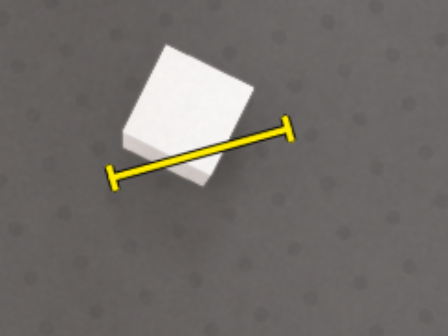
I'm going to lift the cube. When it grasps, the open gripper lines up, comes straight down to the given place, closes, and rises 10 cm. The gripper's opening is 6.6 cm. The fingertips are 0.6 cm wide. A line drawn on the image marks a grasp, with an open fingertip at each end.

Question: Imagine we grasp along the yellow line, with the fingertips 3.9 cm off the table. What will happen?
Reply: The fingers miss it, and close on air.
